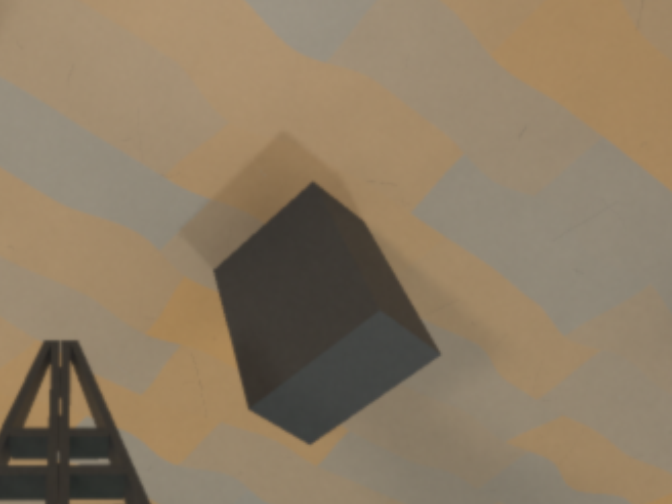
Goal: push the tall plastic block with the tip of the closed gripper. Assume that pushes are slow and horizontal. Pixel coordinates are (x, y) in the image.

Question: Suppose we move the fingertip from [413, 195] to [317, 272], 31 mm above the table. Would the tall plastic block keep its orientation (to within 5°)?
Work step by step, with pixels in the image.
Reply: In the image, it goes mostly left.
The center of mass is at [311, 306].
The push's line passes above the center of mass.
Pushing left, above the center of mass, turns it counterclockwise.
Answer: No
